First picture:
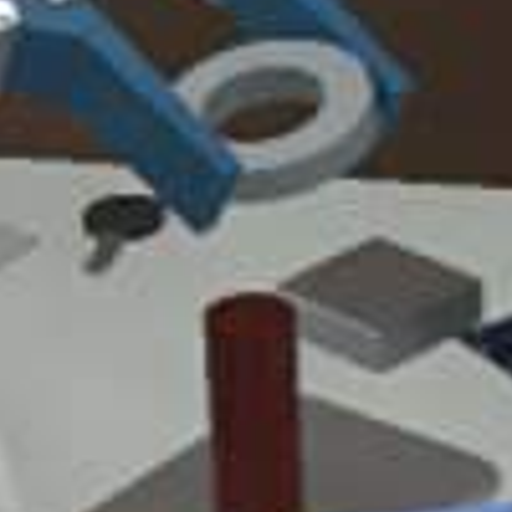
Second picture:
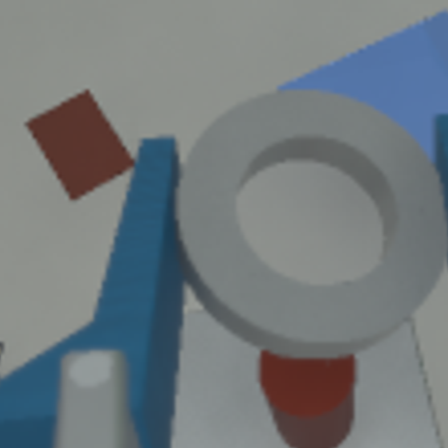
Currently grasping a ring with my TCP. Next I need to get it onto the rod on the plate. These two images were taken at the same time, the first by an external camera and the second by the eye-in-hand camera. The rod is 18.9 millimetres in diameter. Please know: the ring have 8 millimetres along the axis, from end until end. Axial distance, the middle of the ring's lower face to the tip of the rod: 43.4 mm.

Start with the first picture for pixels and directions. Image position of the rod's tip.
(249, 314)

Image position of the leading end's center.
(270, 137)

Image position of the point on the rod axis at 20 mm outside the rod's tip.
(245, 225)

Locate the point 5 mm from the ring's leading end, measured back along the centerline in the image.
(265, 116)

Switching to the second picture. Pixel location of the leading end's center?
(308, 229)

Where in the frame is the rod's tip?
(306, 367)

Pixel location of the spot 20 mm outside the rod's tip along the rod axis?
(302, 340)

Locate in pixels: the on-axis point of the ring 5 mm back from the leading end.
(314, 216)

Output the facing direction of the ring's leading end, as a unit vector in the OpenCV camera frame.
[-0.25, 0.47, 0.85]

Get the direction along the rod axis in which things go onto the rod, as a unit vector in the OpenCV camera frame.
[-0.02, 0.43, 0.90]

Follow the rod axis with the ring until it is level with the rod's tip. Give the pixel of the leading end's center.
(316, 310)

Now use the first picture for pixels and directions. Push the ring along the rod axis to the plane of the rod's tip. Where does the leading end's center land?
(279, 336)

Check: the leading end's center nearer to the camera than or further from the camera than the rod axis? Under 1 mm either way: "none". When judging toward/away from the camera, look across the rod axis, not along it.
nearer

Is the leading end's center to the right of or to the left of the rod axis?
right

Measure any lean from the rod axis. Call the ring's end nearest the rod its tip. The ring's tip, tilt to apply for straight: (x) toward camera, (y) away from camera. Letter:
x

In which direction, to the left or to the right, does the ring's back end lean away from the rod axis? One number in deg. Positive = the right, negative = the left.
-9
